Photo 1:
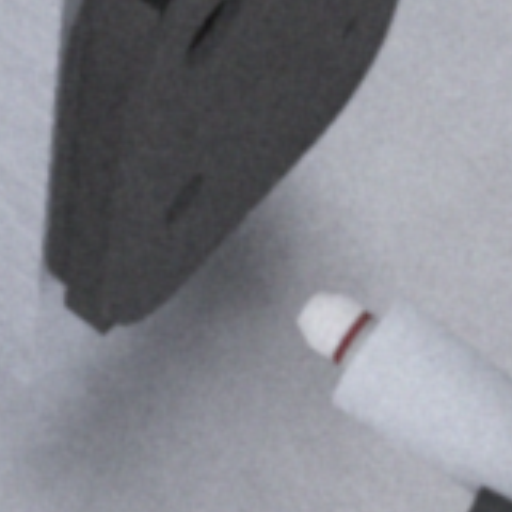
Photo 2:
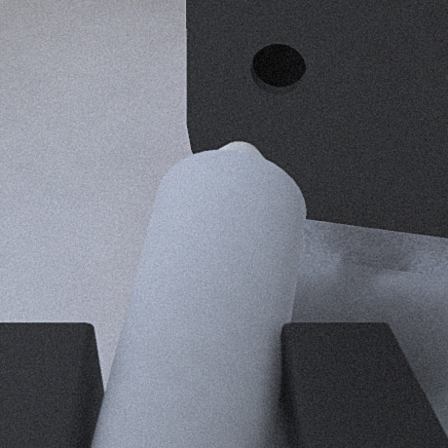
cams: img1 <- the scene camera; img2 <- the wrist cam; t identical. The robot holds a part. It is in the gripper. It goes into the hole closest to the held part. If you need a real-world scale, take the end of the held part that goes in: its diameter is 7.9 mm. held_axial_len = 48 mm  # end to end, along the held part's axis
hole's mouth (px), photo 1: (184, 198)
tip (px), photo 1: (309, 307)
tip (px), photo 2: (240, 158)
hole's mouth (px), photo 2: (278, 69)
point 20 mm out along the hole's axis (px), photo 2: (261, 146)
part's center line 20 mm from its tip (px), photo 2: (216, 277)
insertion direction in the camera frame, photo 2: [0.21, -0.66, 0.72]
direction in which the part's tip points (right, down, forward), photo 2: [0.18, -0.69, 0.71]
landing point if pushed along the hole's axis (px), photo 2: (263, 70)
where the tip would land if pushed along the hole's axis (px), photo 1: (174, 210)
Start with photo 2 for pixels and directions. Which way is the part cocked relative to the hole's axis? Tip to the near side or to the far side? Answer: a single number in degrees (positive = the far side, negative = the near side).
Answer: -1
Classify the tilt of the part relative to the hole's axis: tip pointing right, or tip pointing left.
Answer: left
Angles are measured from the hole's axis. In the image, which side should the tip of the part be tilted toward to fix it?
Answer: Right
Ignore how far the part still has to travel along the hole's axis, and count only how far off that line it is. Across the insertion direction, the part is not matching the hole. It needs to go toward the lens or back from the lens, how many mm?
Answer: Toward the lens, 0.7 mm.
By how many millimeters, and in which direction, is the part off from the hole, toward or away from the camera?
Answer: 0.7 mm away from the camera
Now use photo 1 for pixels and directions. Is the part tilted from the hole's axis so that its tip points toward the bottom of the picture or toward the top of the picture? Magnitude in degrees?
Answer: down, 1 deg
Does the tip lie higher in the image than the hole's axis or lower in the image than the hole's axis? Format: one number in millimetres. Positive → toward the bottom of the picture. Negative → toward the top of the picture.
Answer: +2.1
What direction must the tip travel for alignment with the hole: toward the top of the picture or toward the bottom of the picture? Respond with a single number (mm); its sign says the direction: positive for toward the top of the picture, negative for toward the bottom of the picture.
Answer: +2.1
